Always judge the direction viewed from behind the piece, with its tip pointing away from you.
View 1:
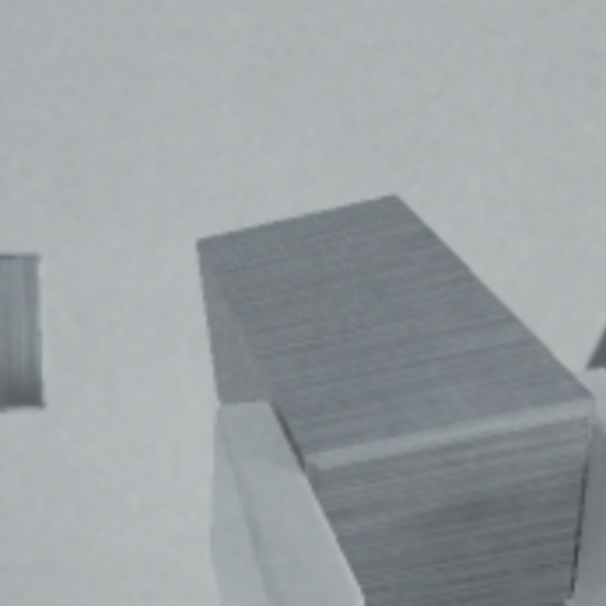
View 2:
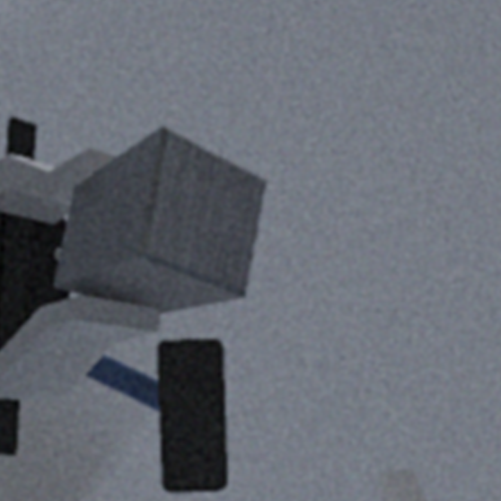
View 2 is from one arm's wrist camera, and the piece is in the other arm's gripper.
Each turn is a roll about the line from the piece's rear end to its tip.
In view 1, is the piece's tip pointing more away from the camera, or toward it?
Away
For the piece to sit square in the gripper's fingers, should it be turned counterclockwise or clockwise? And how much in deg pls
Clockwise, 8°
